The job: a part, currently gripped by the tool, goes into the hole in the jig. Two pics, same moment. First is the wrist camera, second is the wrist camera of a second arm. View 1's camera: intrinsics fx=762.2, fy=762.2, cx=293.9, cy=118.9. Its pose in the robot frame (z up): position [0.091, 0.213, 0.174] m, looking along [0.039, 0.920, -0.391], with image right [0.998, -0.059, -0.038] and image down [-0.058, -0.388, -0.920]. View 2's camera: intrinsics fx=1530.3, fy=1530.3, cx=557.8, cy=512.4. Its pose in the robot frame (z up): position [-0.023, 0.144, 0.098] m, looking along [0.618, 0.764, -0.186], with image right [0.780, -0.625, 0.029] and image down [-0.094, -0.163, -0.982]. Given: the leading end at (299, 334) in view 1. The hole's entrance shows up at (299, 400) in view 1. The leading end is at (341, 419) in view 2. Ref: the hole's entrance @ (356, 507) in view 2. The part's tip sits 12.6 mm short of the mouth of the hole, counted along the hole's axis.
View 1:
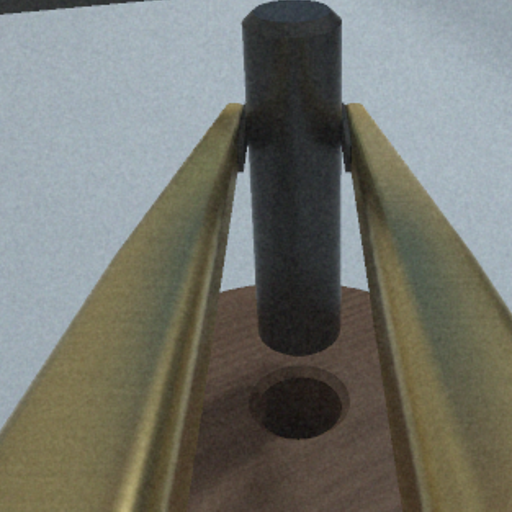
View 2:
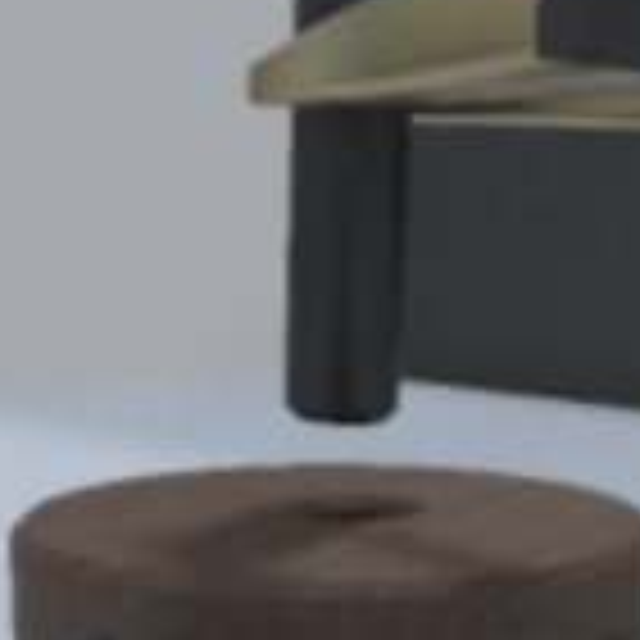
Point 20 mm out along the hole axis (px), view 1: (295, 323)
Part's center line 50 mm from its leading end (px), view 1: (294, 122)
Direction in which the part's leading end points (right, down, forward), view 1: [0.02, 0.91, 0.42]
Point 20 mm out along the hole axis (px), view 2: (356, 374)
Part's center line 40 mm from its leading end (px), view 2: (350, 149)
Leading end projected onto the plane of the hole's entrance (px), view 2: (340, 500)
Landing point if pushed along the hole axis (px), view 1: (301, 380)

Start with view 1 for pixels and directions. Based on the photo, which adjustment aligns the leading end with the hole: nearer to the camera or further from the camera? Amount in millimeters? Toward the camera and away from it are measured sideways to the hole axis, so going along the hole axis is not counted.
Nearer, 5.9 mm

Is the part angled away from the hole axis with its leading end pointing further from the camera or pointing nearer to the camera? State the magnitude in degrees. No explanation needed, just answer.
Further, 2°

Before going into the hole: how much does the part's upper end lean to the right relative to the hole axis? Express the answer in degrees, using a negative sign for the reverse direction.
1

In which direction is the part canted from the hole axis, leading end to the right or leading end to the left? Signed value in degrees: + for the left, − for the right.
1

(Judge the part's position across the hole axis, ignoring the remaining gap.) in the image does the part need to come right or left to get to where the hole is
left

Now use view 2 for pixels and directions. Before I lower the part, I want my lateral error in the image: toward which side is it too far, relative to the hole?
The left.

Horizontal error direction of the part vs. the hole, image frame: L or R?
L
